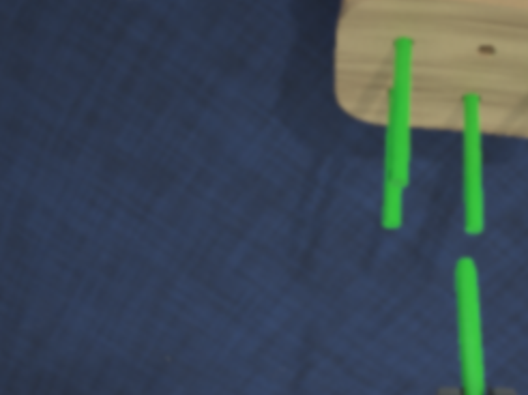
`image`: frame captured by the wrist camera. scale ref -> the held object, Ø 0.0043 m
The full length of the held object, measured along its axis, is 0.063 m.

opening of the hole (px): (486, 51)
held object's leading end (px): (464, 261)
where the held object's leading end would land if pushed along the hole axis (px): (461, 43)
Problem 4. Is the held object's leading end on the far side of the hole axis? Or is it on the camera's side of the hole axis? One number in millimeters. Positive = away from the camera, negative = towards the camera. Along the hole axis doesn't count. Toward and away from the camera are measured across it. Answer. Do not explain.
-3.5
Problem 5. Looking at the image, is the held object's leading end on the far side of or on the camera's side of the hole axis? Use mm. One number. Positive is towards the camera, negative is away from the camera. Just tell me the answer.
3.5
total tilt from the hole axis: 3°
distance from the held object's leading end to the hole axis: 7.1 mm
